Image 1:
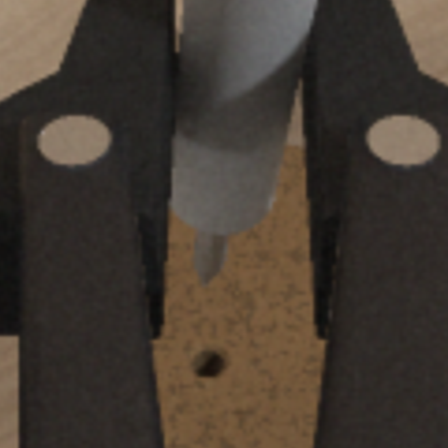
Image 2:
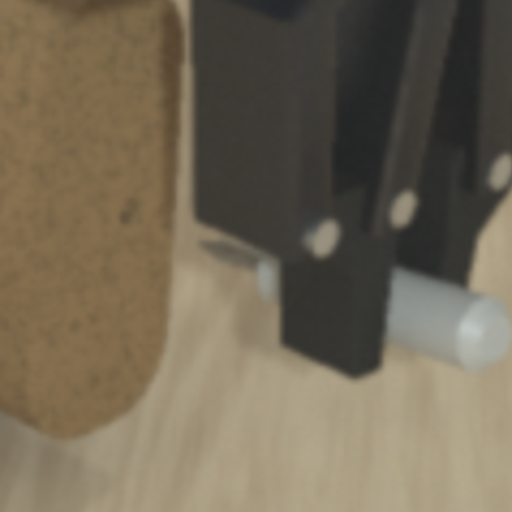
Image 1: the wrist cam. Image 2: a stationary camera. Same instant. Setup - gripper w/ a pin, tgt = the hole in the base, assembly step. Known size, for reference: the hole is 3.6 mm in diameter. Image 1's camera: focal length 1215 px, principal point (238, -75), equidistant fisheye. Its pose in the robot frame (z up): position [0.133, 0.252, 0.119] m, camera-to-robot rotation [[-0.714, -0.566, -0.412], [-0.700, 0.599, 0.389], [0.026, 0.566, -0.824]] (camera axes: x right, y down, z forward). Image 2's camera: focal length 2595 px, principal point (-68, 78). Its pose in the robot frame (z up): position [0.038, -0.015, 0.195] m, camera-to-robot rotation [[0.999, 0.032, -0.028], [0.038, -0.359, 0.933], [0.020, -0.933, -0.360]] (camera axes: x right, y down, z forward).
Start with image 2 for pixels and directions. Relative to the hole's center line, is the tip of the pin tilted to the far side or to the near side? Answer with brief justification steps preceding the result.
If it were straight, the pin would be seen about 53° from end-on
It's seen about 45° from end-on
Its rear end leans 53 - 45 = 8° to the near side, so its tip points to the far side
=> far side

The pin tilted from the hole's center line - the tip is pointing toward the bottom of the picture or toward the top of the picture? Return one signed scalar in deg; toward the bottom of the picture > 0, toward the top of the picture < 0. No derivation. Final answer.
4

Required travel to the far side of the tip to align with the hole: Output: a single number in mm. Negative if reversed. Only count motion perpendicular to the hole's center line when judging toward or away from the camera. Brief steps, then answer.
Image 2: tip at (199, 243), hole at (131, 213)
Image 1: tip at (204, 285), hole at (207, 360)
Let g be the gap along the axis, d the offset away from image 2's camera, and s the offset downward in image 2
s ≈ 0.0 mm
In image 2 it looks 10.5 mm out along the axis: 0.79 g + 0.62 d = 10.5
In image 1 it looks 0.0 mm across the axis (right is positive): -0.85 d + 0.53 s = 0.0
Solving: g = 13.3 mm, d = 0.0 mm
=> 0.0
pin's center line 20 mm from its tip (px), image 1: (222, 170)
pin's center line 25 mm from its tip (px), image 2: (324, 283)
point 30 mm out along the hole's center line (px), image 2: (288, 281)
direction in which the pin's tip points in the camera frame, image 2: [-0.59, -0.17, 0.79]
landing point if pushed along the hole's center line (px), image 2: (131, 213)
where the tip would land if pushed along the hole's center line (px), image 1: (207, 360)
